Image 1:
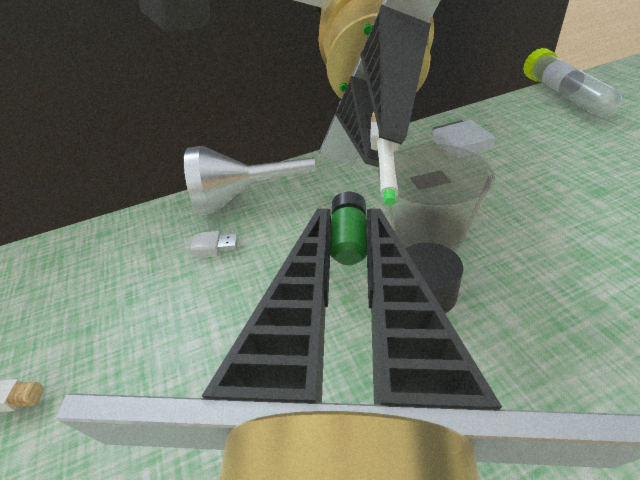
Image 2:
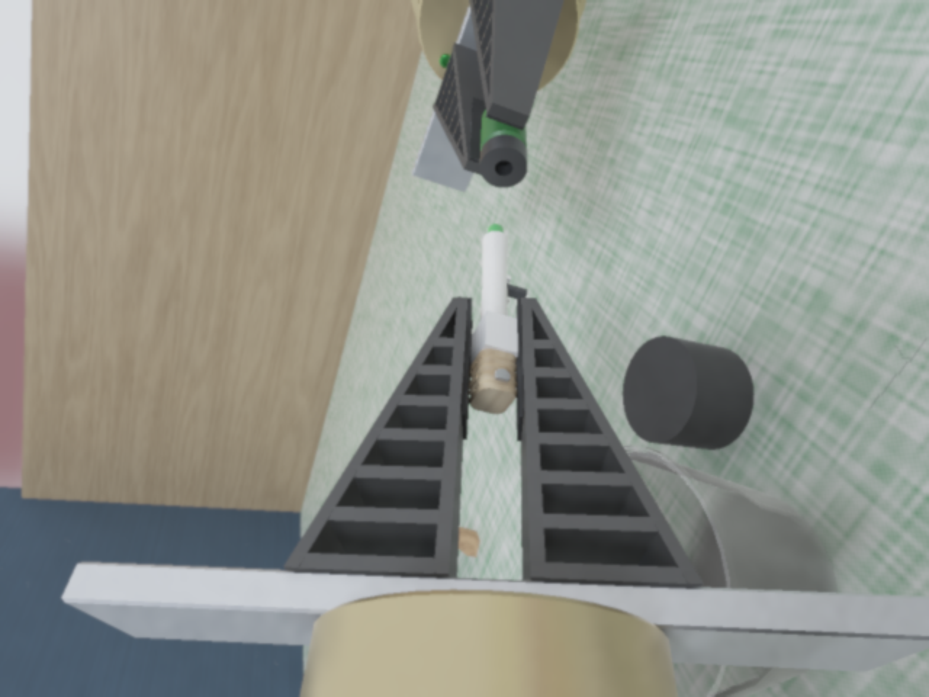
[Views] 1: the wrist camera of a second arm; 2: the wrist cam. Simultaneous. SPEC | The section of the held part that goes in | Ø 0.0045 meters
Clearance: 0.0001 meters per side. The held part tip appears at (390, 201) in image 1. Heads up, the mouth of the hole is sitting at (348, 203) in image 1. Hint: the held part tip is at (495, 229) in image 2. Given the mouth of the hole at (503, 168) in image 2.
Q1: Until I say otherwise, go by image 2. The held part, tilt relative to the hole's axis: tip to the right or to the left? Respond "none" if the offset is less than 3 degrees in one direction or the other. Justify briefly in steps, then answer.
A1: Tip at (495, 229)
50 mm back along its center line: (493, 379)
If it were straight, that would be at (493, 379)
The difference has a component of 0.0 px to the right
At about 4.56 px/mm, that's 0.0 / 4.56 = 0.0 mm
Its back end leans asin(0.0 / 50) = 0° that way
Answer: none
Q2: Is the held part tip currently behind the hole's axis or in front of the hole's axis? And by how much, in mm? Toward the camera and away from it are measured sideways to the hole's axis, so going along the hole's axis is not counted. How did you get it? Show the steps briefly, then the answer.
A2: Image 2: tip at (495, 229), hole at (503, 168)
Image 1: tip at (390, 201), hole at (348, 203)
Let g be the gap along the axis, d the offset away from image 2's camera, and s the offset to the right in image 2
s ≈ -1.9 mm
In image 2 it looks 16.2 mm out along the axis: 0.57 g + 0.82 d + 0.01 s = 16.2
In image 1 it looks 0.7 mm out along the axis: 0.72 g - 0.26 d - 0.64 s = 0.7
Solving: g = 5.1 mm, d = 16.2 mm
Answer: 16.2 mm behind
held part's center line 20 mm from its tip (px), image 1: (387, 167)
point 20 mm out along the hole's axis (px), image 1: (348, 167)
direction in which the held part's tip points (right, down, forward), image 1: [-0.05, 0.76, -0.64]
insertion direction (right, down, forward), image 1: [-0.05, 0.76, -0.64]
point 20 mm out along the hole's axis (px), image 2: (503, 218)
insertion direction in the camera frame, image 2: [0.05, -0.77, 0.64]
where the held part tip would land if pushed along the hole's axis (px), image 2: (495, 217)
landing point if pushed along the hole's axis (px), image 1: (391, 211)
